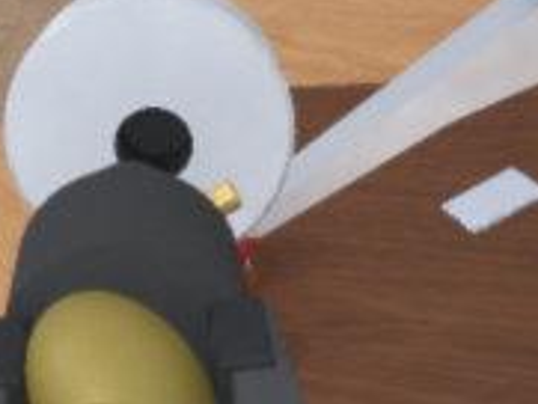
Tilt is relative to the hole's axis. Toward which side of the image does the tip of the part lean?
Left

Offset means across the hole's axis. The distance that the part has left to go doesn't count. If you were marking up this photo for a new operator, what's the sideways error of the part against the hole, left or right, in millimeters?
Left, 3.0 mm

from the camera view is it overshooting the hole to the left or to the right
to the left

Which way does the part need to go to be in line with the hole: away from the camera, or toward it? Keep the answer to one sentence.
It needs to go toward the camera.

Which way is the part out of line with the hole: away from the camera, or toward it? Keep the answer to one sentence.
It is out of line away from the camera.

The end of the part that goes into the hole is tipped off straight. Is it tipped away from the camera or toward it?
toward
